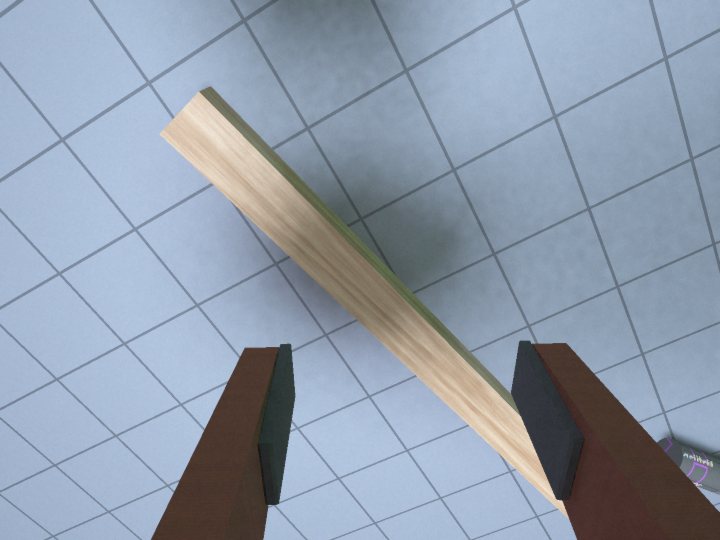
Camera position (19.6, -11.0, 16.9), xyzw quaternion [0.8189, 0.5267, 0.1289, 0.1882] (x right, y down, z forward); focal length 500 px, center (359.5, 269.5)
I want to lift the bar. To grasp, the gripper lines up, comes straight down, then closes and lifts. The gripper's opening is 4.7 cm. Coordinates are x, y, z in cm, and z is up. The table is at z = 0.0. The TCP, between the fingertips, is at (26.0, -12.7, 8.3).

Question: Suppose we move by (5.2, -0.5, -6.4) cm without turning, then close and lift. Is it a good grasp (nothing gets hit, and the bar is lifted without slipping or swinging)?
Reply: No.

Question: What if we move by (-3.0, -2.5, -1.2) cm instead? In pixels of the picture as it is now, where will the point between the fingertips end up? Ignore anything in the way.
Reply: (243, 273)

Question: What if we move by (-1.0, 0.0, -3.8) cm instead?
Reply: (378, 256)

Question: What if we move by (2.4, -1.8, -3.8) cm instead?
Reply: (369, 368)

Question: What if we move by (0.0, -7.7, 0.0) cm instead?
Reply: (104, 478)
